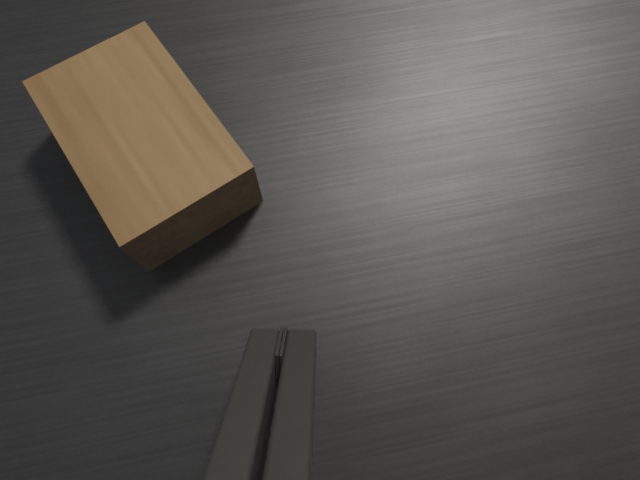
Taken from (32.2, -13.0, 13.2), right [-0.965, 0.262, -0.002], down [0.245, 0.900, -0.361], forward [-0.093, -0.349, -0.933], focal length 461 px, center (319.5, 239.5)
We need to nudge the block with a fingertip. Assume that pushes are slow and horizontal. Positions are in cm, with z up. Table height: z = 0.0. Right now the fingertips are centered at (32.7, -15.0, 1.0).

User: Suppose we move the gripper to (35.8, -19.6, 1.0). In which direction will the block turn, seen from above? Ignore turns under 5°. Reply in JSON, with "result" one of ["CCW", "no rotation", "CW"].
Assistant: {"result": "CW"}

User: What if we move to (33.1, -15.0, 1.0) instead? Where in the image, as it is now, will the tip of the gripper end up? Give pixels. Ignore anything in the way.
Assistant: (265, 349)
